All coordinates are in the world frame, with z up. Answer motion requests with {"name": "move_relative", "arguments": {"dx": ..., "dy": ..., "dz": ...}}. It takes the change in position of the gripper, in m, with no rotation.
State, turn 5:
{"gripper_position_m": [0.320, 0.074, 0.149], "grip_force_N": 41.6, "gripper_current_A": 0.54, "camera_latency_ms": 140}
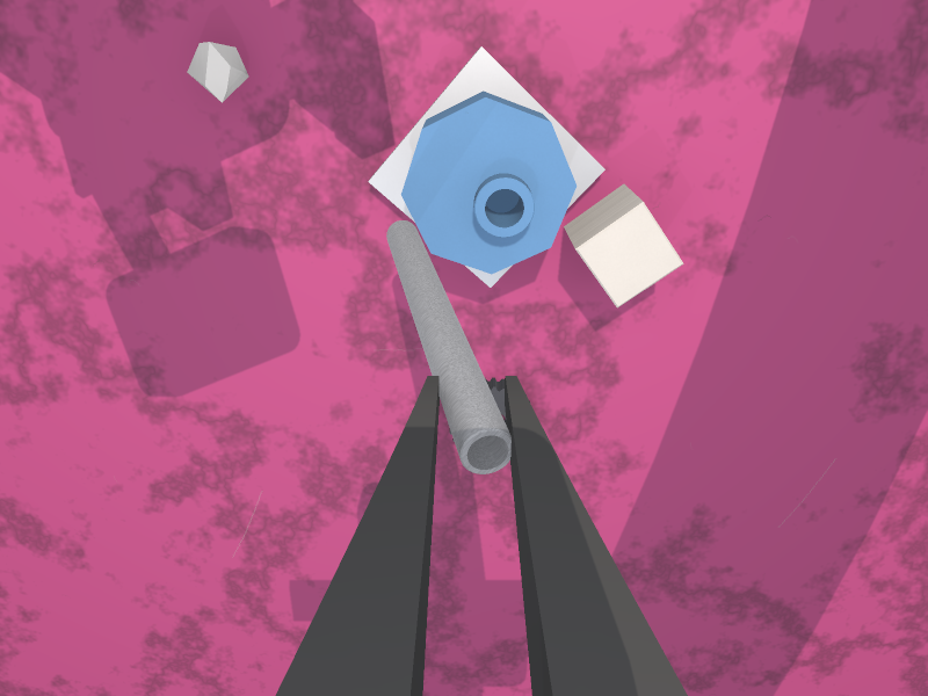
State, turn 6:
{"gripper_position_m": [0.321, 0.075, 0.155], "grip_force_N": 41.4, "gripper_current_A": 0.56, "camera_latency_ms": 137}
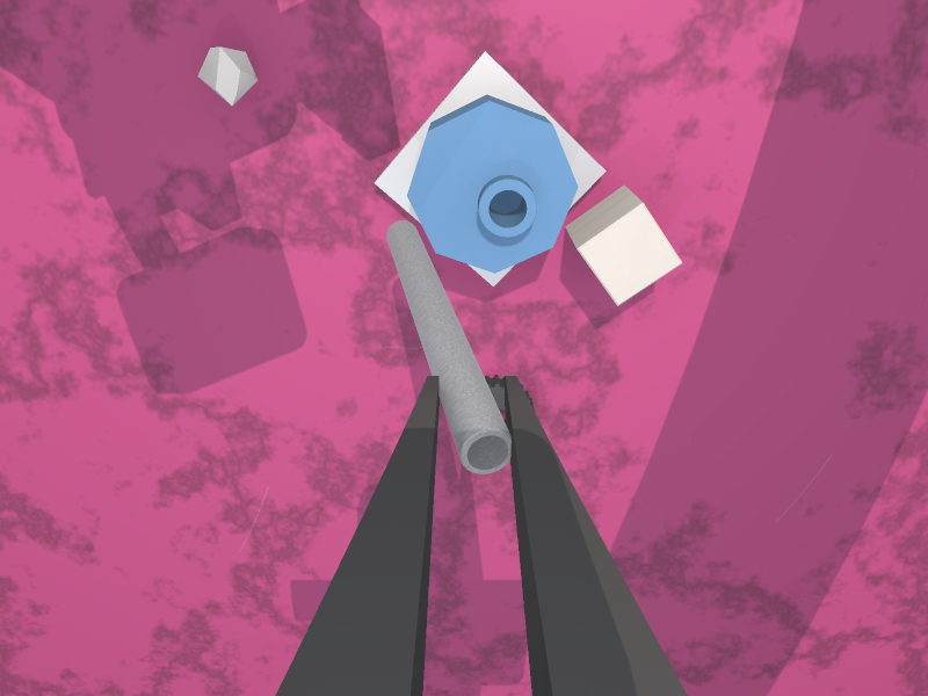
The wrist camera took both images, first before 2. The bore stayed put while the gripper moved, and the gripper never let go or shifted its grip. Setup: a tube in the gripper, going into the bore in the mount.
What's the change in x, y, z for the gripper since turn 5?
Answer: [0.001, 0.001, 0.006]
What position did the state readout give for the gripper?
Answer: [0.321, 0.075, 0.155]
